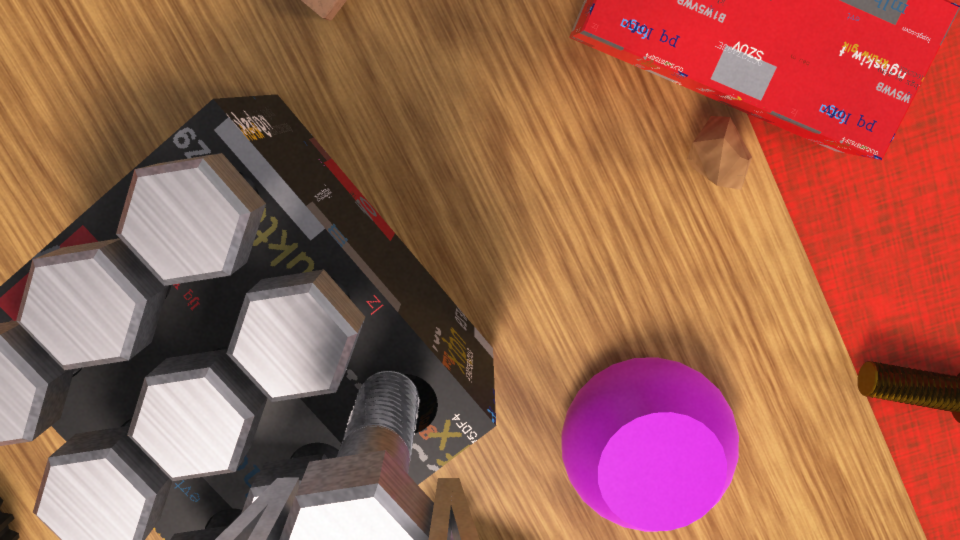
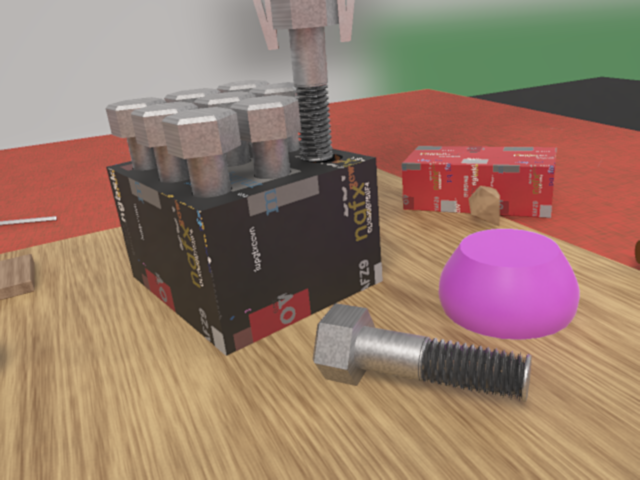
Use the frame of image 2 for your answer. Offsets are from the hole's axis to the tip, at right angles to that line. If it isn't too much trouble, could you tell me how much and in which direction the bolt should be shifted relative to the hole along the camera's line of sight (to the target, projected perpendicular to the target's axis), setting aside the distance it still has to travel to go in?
2.1 mm toward the camera

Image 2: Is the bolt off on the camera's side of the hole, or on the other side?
the other side

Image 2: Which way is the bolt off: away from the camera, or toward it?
away

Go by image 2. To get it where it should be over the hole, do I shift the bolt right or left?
right
